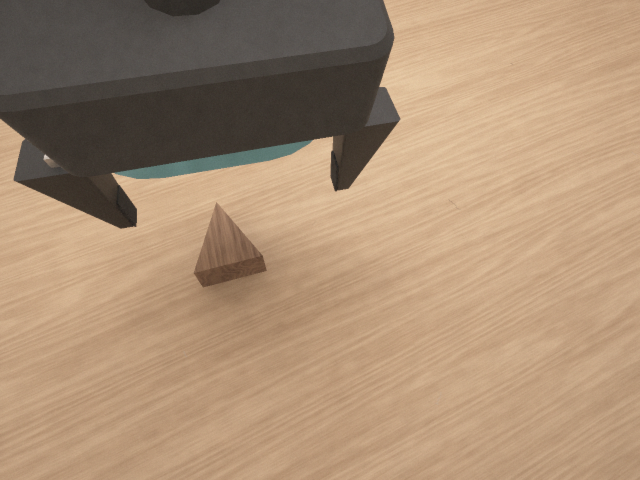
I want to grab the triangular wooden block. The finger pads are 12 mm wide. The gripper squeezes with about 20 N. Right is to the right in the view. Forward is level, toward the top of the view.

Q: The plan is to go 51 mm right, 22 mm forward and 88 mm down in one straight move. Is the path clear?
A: No.
